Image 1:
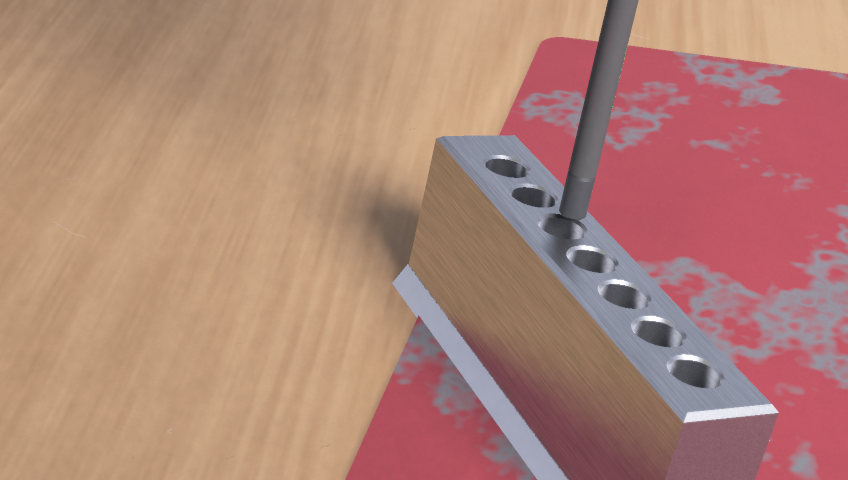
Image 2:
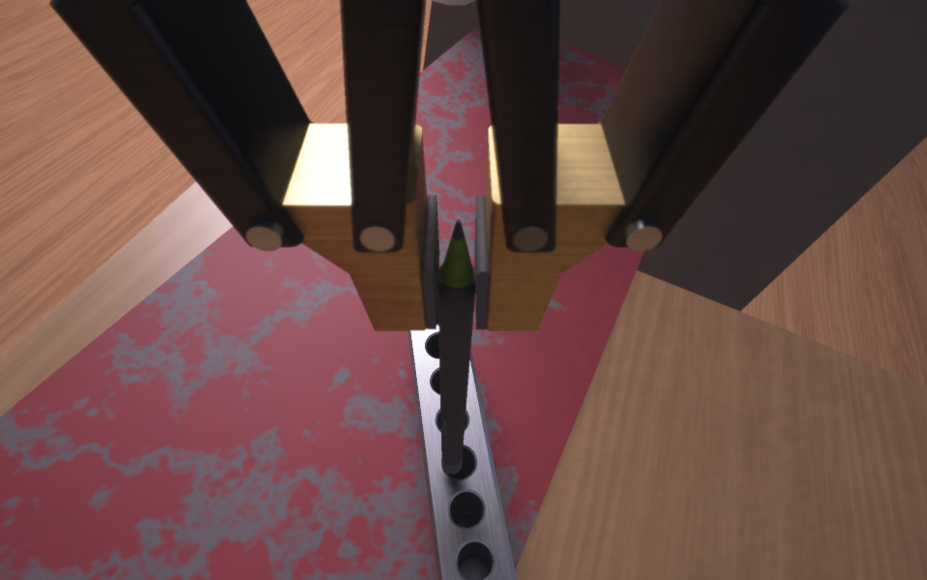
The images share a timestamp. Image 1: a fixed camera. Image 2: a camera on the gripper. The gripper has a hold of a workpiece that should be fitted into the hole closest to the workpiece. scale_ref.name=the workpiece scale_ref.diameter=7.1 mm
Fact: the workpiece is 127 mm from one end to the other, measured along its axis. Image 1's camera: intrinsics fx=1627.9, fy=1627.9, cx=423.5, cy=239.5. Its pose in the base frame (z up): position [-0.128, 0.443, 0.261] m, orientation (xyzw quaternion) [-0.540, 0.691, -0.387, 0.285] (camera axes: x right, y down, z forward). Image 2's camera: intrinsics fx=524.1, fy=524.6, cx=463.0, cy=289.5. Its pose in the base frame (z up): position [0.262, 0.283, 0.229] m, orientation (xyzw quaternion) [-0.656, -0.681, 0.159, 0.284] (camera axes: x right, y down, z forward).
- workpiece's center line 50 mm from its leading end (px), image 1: (615, 33)
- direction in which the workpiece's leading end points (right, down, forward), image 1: [-0.16, 0.86, 0.48]
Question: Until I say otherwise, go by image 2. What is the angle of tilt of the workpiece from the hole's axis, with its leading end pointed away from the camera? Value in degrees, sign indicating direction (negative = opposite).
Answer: 0
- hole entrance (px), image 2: (459, 462)
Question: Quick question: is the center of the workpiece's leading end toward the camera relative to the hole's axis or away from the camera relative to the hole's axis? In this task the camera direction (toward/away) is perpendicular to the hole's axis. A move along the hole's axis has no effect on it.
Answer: toward
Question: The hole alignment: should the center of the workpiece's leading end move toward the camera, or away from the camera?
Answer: away
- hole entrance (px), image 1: (562, 226)
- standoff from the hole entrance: 2.2 mm
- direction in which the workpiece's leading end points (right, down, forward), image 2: [-0.03, 0.58, 0.82]
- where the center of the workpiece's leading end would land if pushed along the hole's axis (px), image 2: (451, 466)
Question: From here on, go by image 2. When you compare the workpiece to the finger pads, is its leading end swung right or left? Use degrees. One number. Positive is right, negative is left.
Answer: -2
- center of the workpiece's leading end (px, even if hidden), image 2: (451, 465)
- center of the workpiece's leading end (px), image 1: (571, 215)
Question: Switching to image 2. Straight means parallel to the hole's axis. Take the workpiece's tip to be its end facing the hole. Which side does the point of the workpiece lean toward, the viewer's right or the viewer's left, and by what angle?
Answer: The viewer's left, 2°
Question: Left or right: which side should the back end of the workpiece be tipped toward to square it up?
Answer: Left
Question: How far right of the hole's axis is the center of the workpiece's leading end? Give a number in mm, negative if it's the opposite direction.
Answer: -2.7
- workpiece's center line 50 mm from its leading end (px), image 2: (453, 410)
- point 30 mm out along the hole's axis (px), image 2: (458, 432)
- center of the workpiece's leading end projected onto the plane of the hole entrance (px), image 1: (569, 223)
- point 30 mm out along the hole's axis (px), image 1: (590, 119)
